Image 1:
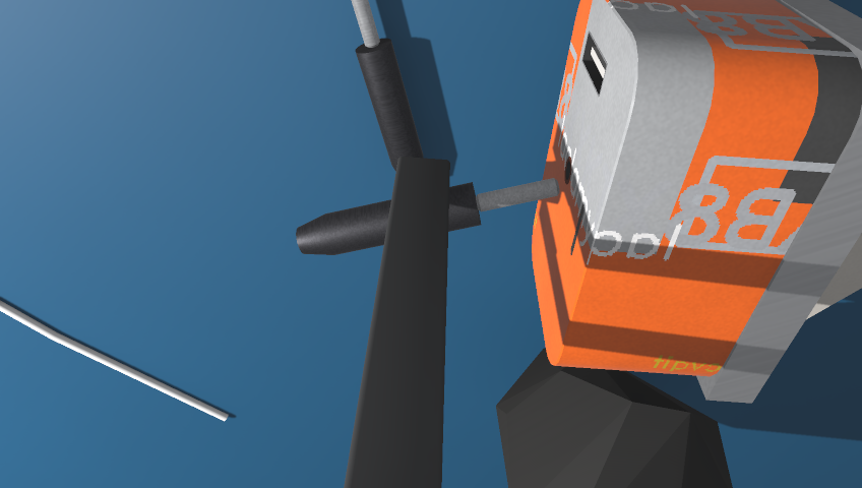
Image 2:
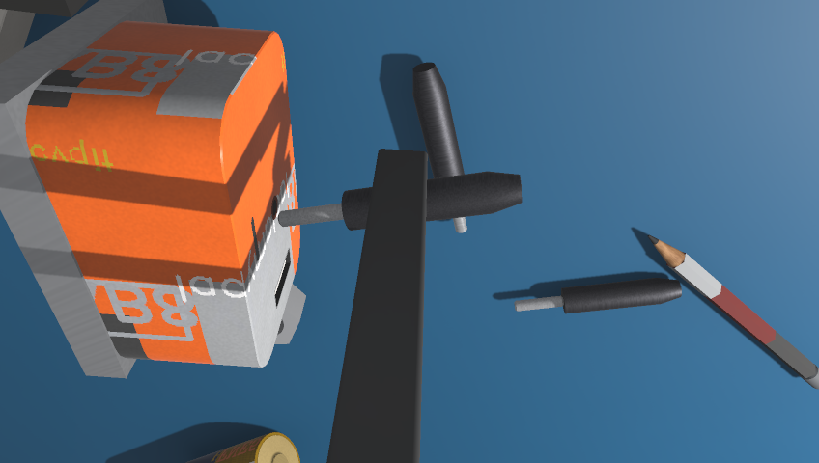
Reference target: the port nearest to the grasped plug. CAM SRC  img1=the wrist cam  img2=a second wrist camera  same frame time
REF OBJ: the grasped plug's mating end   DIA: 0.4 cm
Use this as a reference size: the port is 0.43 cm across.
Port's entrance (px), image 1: (568, 170)
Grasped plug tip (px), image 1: (558, 186)
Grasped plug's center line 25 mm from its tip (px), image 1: (445, 210)
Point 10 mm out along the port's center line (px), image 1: (523, 167)
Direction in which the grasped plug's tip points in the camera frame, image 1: [0.97, -0.20, -0.12]
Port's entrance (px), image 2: (274, 207)
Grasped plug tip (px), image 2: (280, 219)
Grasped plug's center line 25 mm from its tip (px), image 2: (376, 206)
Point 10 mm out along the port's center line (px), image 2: (313, 210)
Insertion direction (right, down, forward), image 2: [-1.00, -0.07, 0.00]
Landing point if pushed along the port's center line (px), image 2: (269, 218)
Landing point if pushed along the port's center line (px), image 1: (571, 187)
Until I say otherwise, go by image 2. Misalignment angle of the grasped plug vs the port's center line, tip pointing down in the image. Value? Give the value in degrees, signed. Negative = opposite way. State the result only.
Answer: 11
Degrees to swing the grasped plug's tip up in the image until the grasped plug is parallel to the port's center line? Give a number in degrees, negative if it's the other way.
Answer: 11
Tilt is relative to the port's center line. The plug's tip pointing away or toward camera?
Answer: away
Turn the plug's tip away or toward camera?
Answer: toward
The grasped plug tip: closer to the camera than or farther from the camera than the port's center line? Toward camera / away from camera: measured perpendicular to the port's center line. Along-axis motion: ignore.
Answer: Closer
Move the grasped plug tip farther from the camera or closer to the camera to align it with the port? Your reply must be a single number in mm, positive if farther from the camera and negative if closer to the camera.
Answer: 5.0
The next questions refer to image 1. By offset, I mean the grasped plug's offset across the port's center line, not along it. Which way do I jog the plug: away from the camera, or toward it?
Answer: away
